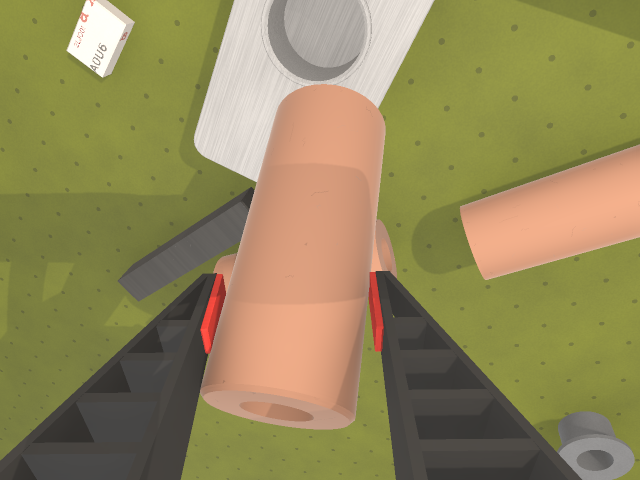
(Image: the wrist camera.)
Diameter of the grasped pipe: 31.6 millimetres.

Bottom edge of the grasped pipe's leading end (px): (332, 165)
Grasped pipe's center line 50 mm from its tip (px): (300, 285)
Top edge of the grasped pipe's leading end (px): (326, 84)
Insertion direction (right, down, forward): [0.18, -0.51, 0.84]
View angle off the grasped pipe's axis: 46 deg
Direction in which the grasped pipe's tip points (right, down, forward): [0.15, -0.85, 0.51]

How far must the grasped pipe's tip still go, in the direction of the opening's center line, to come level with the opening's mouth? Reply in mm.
Hard to tell when looking along the axis: about 23 to 41 mm. A side view would help.
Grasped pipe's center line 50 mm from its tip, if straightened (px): (287, 209)
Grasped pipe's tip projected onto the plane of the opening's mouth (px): (345, 98)

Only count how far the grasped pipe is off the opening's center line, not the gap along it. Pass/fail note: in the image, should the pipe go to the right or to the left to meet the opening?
To the left

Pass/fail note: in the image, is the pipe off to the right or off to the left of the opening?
Off to the right

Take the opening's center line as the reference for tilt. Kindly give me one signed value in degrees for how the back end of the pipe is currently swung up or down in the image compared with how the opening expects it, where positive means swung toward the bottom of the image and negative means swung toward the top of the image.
+27°

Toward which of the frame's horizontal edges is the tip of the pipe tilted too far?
Toward the top edge

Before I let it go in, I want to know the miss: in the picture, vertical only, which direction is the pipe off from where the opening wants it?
Down

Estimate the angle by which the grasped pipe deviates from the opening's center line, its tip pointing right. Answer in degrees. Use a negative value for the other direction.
-1
